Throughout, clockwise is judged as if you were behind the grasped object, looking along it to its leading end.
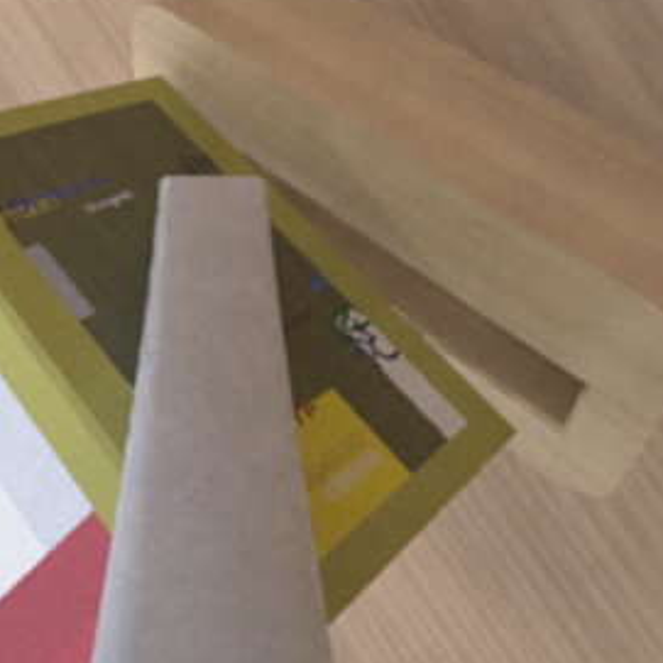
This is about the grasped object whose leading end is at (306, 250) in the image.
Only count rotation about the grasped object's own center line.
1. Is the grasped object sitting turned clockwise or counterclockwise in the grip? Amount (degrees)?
Clockwise, 10 deg
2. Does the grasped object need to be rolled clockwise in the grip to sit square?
No
